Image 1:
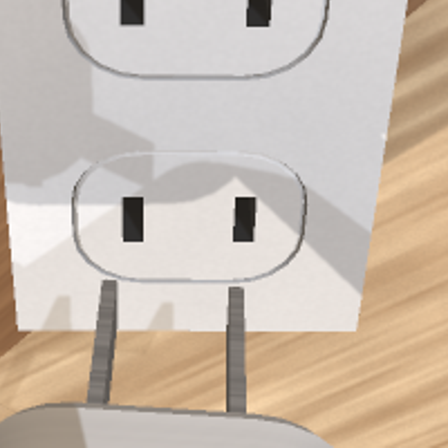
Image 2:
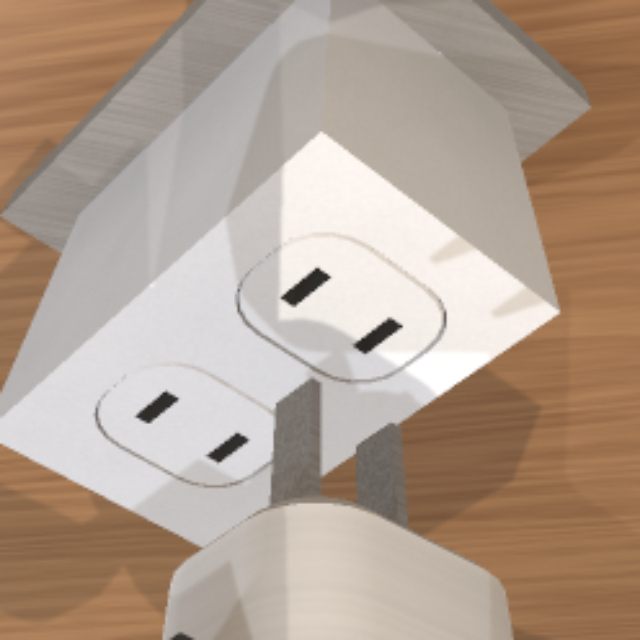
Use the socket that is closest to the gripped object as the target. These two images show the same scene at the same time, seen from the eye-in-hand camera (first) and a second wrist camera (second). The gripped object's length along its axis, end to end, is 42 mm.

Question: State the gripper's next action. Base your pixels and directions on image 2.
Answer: Tilt the gripped object's tail end 2° left and 3° towards the camera, pivoting on its tip. Shift the gripped object 3.1 mm towards the camera. Then push it straight in.
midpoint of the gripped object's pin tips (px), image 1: x=172, y=301
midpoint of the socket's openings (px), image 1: x=188, y=219
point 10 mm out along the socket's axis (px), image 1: x=191, y=296
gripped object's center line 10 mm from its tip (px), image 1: x=167, y=395
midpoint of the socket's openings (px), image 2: x=342, y=312
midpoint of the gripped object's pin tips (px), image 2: x=339, y=412
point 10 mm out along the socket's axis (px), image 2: x=340, y=376
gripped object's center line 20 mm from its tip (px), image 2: x=341, y=597
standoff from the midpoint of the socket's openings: 12.5 mm
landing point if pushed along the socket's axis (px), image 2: x=341, y=329
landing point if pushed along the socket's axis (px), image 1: x=171, y=204
